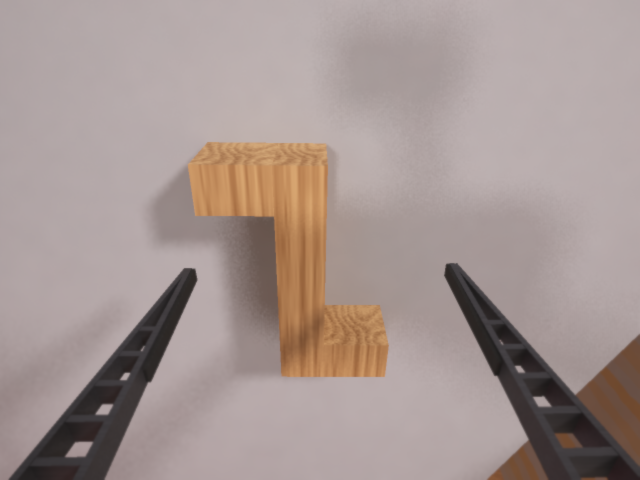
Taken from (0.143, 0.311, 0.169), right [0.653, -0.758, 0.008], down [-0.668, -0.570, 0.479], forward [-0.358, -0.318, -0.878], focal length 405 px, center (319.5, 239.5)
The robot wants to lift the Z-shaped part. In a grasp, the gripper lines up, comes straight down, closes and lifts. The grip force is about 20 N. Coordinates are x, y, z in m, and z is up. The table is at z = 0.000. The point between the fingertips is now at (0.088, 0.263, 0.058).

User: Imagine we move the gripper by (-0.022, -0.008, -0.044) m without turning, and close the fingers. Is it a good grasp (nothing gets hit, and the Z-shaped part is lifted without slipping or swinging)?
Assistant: Yes.
